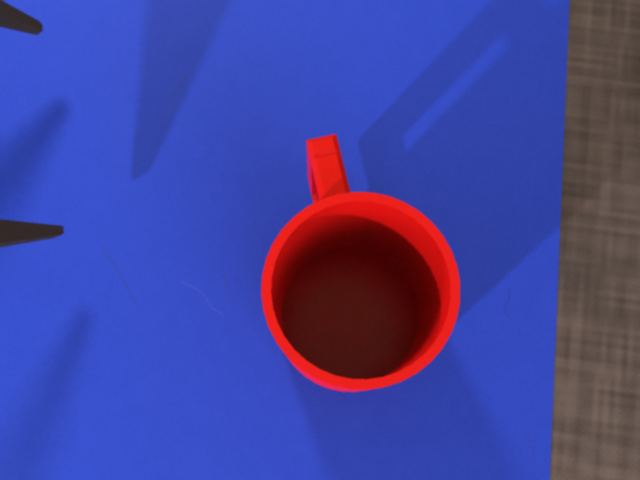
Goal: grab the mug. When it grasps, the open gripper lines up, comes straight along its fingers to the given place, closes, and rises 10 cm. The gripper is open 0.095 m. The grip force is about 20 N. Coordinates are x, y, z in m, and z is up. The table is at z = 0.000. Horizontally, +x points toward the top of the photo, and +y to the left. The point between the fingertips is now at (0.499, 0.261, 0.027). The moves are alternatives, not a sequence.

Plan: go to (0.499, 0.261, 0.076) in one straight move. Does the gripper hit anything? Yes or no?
No

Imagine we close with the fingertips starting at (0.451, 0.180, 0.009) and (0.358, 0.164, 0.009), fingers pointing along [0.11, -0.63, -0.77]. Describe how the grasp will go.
The fingers miss it, and close on air.

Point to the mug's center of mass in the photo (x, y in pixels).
(350, 290)

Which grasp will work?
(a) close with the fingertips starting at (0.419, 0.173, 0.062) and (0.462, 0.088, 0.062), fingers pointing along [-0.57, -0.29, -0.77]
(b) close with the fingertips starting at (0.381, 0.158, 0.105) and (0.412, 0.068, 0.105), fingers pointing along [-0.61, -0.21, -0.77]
(a)

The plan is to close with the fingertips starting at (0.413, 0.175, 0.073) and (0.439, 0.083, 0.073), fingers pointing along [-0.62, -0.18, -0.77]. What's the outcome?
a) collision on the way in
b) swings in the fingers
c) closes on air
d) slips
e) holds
e

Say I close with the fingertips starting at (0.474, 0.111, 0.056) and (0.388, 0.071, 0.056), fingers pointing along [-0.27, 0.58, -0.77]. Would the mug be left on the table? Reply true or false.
true

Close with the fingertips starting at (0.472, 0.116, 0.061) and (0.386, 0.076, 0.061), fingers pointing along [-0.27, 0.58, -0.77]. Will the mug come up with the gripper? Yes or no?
No

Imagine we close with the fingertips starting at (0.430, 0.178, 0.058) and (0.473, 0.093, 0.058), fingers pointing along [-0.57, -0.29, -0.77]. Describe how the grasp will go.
It's held firmly, and lifts cleanly.

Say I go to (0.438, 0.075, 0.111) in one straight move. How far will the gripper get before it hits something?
About 0.106 m

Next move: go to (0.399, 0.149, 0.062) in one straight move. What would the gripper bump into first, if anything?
Nothing

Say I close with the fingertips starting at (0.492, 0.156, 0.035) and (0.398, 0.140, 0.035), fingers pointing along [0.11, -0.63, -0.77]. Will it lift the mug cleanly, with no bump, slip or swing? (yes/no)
no

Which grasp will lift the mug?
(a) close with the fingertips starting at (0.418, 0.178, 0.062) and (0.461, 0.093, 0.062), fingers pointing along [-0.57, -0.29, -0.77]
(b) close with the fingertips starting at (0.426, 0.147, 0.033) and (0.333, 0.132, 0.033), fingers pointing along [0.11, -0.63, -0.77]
(a)

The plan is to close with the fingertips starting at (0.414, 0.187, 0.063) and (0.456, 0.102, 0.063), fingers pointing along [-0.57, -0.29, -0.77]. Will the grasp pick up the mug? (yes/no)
yes

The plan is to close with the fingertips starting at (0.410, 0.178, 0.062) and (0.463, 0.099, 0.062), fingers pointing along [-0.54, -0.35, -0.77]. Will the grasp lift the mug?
Yes.
